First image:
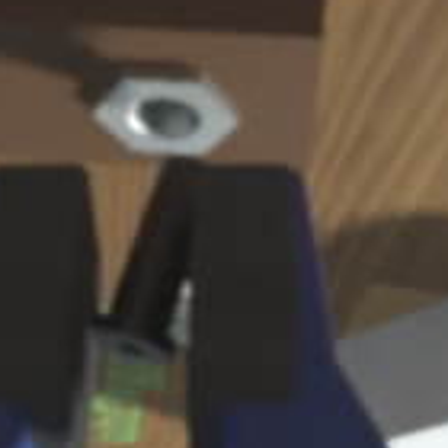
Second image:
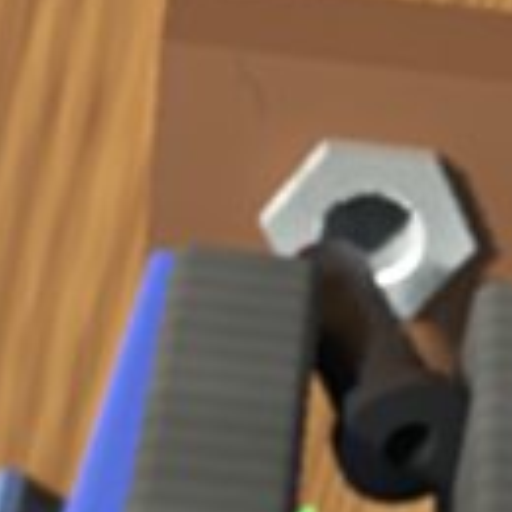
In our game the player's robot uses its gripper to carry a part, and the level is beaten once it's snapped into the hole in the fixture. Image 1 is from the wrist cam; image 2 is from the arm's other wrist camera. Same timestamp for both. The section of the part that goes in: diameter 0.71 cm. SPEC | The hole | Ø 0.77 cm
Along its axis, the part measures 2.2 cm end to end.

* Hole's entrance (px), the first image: [165, 119]
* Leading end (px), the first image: [191, 169]
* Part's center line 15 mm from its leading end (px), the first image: [149, 290]
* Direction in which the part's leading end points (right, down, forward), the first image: [0.29, -0.88, 0.39]
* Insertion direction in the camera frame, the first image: [0.06, -0.88, 0.48]
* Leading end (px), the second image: [325, 280]
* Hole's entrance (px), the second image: [369, 237]
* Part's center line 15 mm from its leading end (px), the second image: [380, 389]
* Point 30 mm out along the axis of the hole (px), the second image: [386, 485]
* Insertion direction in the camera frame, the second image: [-0.10, -0.58, 0.81]
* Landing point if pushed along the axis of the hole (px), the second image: [324, 234]
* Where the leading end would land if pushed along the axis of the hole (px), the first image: [196, 120]
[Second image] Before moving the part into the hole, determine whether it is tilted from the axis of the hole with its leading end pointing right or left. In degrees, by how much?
14° left
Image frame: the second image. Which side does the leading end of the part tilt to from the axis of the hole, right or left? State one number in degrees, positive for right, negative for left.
-14
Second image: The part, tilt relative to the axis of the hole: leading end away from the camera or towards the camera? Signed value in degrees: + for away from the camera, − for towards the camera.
2
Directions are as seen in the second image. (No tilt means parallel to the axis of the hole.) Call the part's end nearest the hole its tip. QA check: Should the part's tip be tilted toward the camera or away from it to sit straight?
The tip should be tilted 2° toward the camera.
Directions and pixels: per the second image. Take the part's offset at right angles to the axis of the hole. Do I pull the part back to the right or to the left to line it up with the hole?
right
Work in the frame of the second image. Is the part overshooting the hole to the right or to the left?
left
